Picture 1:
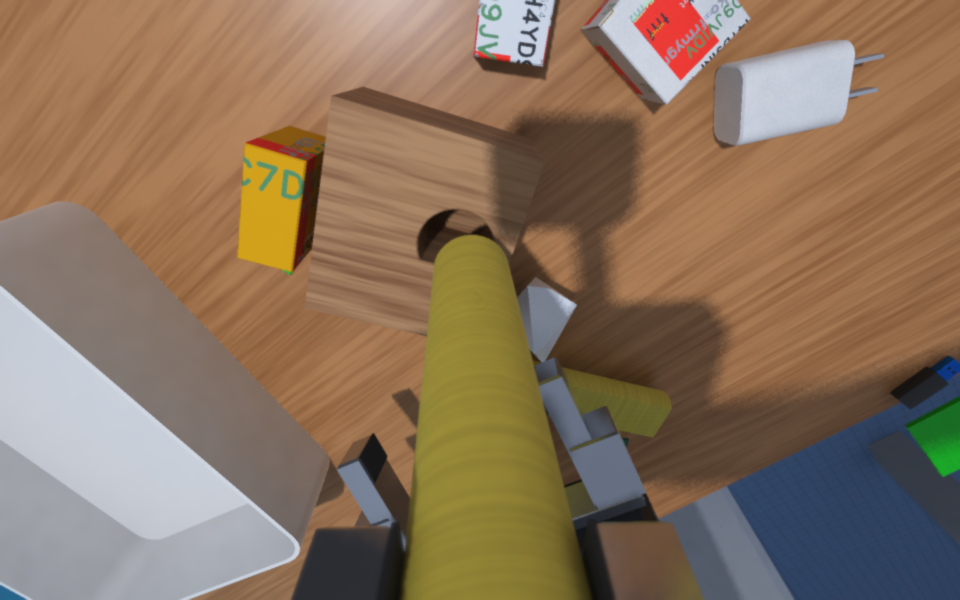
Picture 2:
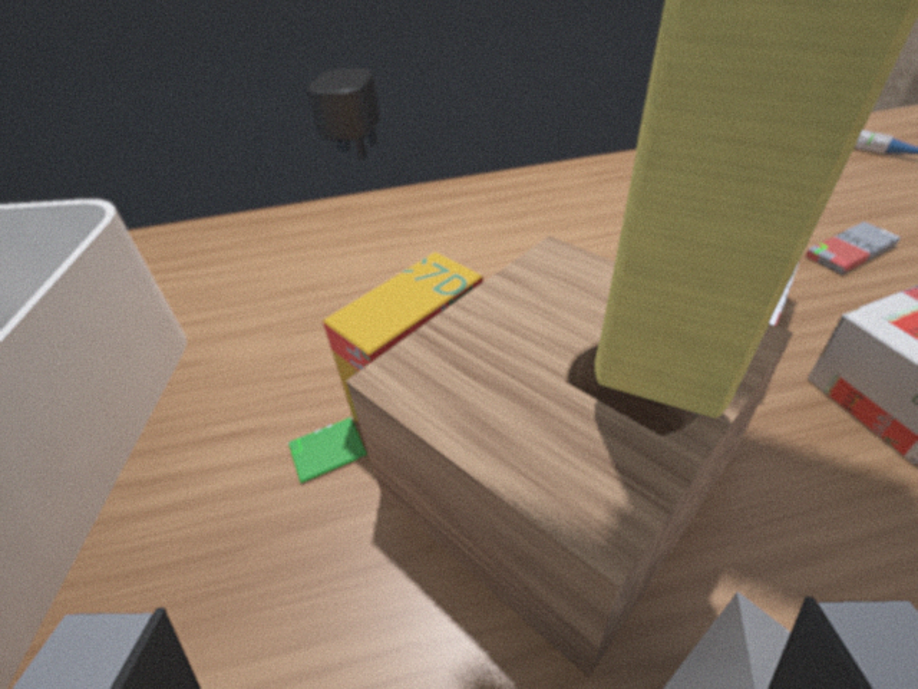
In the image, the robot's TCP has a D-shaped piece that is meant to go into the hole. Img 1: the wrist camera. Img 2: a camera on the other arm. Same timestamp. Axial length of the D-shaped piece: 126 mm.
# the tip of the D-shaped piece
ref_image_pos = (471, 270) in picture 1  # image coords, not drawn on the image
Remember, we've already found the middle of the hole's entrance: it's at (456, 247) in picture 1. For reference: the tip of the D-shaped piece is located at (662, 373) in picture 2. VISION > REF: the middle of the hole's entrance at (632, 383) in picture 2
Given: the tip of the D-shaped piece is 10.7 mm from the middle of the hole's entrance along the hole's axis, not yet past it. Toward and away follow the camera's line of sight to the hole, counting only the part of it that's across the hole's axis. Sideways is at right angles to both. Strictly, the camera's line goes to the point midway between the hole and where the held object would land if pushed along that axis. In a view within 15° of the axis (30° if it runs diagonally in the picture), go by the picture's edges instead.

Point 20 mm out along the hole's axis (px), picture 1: (454, 268)
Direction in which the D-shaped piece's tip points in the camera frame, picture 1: [-0.05, -0.48, 0.88]
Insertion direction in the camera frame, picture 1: [-0.02, -0.47, 0.88]
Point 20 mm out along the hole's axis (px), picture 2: (647, 320)
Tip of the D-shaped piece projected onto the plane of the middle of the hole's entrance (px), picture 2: (653, 406)
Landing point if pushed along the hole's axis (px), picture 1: (471, 259)
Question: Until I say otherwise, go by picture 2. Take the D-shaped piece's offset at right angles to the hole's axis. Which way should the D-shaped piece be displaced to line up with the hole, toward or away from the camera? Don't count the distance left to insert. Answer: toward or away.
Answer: away
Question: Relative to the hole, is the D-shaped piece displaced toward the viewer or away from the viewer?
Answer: Toward the viewer
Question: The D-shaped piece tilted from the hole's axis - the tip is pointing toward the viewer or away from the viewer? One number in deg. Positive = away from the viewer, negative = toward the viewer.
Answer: 1
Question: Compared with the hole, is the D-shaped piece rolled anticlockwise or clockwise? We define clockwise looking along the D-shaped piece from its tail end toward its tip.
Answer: Anticlockwise
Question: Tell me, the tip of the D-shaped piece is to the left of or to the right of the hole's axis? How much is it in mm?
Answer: 6 mm right
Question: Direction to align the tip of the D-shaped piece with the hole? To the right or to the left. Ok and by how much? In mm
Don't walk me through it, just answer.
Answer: 6 mm left
